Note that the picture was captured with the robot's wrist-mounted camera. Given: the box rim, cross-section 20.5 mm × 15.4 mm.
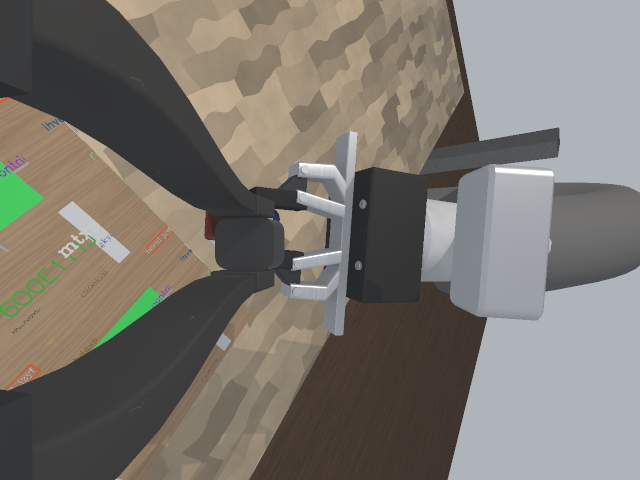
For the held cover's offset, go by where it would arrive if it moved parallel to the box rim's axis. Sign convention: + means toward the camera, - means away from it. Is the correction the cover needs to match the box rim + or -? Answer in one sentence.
The correction is -.
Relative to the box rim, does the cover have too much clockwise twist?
No.
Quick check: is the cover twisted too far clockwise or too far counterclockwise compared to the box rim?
counterclockwise
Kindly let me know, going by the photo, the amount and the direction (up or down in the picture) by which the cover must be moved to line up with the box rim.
Up, 8 mm
